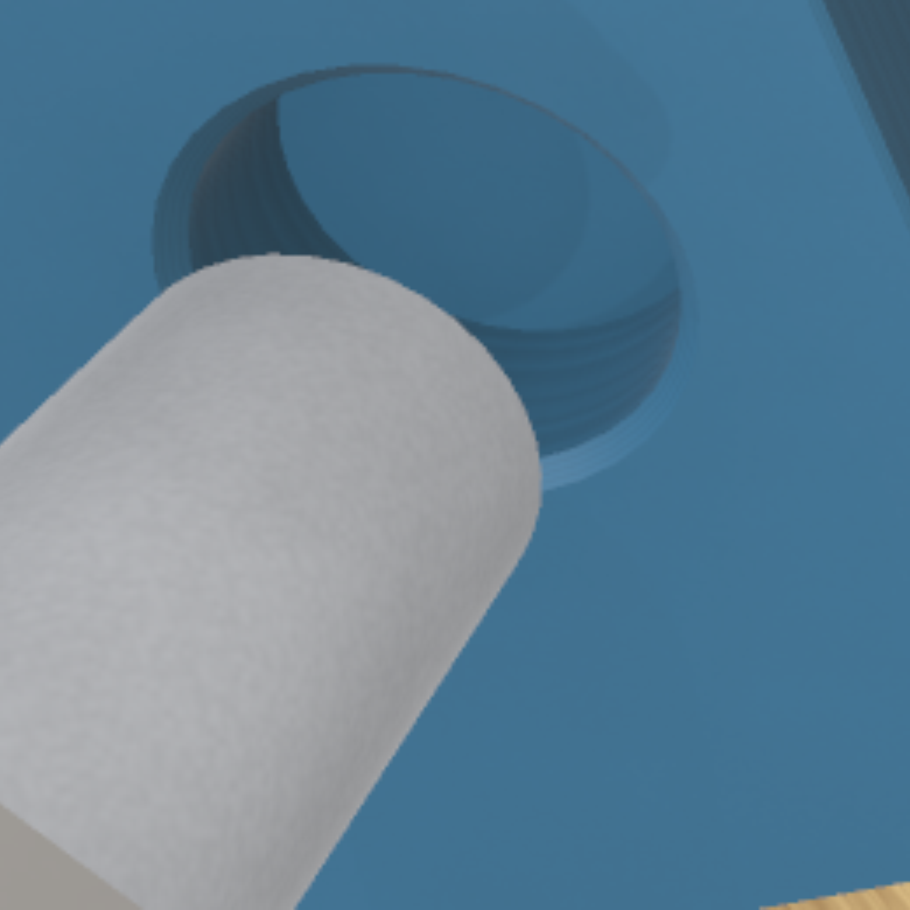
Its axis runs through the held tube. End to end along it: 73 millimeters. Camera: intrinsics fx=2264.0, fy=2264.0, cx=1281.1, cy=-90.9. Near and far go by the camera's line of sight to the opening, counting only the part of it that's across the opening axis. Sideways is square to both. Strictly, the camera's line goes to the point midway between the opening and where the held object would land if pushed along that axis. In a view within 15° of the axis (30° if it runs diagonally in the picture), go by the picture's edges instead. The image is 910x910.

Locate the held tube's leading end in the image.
(326,448)

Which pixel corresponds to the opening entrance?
(428,293)

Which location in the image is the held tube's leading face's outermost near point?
(415,292)

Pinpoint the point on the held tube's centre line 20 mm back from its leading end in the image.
(157,651)

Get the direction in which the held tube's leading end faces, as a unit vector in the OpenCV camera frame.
[0.09, -0.36, 0.93]

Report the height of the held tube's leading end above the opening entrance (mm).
13.4

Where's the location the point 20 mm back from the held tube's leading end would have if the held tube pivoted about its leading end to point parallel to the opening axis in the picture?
(192,686)

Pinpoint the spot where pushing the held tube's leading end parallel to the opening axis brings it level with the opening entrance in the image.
(399,318)

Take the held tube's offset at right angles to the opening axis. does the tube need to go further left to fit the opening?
no

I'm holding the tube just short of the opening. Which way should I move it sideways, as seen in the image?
Right.

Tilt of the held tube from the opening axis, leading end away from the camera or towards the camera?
away

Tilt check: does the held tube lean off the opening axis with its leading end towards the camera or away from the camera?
away

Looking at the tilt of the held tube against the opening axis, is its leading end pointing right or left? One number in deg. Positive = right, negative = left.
8

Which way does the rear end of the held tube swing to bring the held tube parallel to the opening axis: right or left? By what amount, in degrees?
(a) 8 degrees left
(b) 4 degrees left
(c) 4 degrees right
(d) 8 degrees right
d

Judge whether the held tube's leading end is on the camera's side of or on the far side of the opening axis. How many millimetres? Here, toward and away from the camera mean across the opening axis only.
3.1 mm to the far side

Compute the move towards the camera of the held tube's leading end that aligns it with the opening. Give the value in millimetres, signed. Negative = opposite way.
3.1
